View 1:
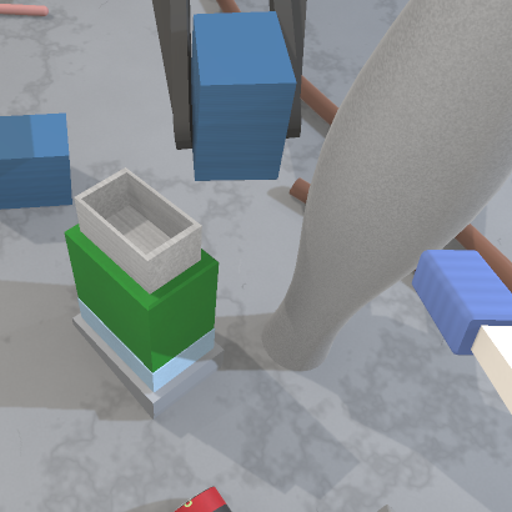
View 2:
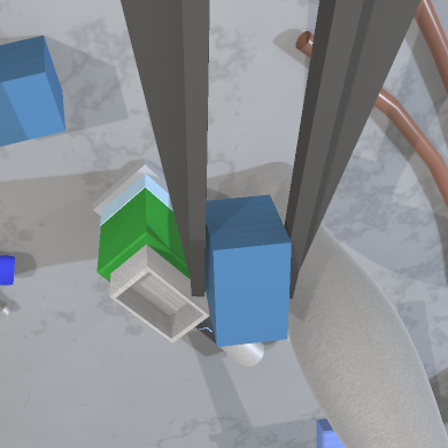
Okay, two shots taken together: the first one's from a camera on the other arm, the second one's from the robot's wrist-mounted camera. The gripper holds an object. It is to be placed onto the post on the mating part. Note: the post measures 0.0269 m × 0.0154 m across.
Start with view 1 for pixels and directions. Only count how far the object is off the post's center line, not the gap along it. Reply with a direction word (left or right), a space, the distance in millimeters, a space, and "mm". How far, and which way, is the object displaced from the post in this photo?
right 21.8 mm

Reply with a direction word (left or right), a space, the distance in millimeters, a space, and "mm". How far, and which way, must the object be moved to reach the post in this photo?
left 21.8 mm

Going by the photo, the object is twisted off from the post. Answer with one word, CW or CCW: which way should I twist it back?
CCW

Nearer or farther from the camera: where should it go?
nearer

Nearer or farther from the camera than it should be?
farther

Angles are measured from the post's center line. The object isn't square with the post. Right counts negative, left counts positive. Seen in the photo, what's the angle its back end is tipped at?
-2°

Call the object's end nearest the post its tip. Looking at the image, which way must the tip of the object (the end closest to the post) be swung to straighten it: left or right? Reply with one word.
right

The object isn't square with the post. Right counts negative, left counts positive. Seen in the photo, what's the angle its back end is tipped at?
-2°

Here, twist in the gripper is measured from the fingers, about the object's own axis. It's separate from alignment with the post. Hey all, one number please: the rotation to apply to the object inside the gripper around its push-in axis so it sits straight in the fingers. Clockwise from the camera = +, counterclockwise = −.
3°

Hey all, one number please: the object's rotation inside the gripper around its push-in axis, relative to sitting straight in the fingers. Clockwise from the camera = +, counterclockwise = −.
-3°

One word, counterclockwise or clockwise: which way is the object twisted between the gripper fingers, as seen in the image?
counterclockwise

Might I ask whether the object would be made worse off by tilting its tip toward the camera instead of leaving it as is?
Yes

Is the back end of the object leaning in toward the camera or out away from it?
away

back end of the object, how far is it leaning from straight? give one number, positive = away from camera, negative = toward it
+2°
